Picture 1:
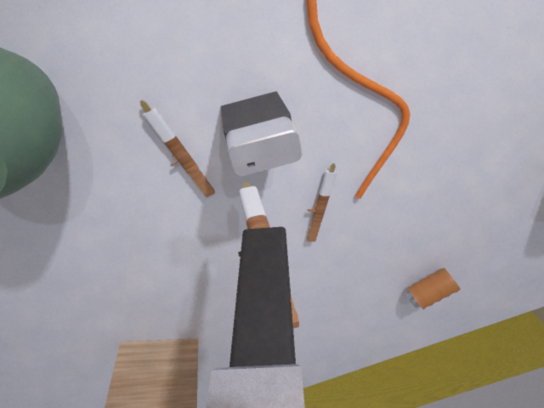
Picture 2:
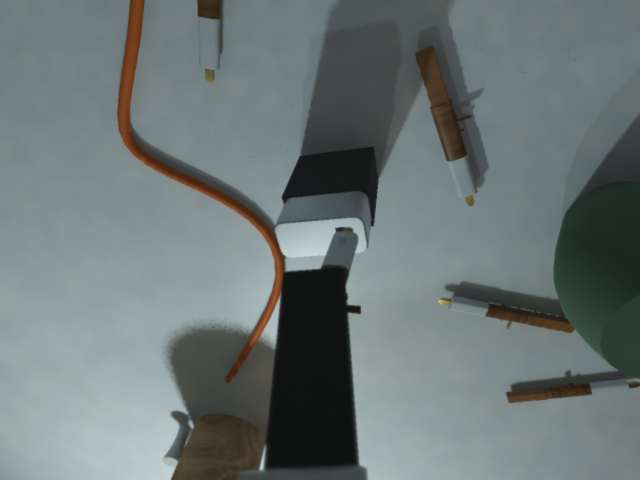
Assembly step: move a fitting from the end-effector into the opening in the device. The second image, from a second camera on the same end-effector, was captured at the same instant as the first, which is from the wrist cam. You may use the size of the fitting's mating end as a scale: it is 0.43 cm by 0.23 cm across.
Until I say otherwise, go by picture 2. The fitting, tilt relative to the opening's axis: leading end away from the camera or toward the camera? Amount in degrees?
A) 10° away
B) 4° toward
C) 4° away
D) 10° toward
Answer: C

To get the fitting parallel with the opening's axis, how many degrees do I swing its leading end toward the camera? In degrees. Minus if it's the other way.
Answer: +4

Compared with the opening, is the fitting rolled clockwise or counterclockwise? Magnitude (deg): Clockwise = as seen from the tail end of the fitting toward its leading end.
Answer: Hard to tell from this view: probably between 11° clockwise and 20° counterclockwise. A closer look or another angle would help.

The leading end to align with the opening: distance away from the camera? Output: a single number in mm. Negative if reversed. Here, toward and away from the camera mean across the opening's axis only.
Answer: +8

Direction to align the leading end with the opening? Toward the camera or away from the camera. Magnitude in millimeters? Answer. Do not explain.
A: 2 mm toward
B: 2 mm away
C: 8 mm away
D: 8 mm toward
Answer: C

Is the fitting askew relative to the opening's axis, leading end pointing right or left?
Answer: Right

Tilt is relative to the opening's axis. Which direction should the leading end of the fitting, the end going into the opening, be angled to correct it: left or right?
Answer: left

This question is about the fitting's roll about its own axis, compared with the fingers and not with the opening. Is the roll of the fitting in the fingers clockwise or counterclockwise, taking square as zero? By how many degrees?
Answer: Can't tell exactly from this view: somewhere between 20° clockwise and 11° counterclockwise. I'd look again from closer, or from another side.
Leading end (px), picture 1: (245, 183)
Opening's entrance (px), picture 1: (251, 164)
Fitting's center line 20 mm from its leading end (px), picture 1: (252, 204)
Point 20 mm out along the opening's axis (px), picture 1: (255, 182)
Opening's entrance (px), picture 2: (340, 229)
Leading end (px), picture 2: (349, 228)
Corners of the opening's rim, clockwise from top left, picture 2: (334, 227), (345, 226), (346, 232), (336, 232)
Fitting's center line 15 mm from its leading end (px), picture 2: (343, 246)
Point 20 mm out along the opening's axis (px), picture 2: (335, 257)
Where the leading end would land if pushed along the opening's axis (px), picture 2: (351, 217)
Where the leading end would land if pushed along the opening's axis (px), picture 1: (244, 175)

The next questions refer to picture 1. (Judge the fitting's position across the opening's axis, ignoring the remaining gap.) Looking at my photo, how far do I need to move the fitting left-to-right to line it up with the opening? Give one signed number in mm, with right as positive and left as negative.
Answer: +5 mm

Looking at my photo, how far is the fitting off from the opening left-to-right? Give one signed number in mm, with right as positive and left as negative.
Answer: -5 mm
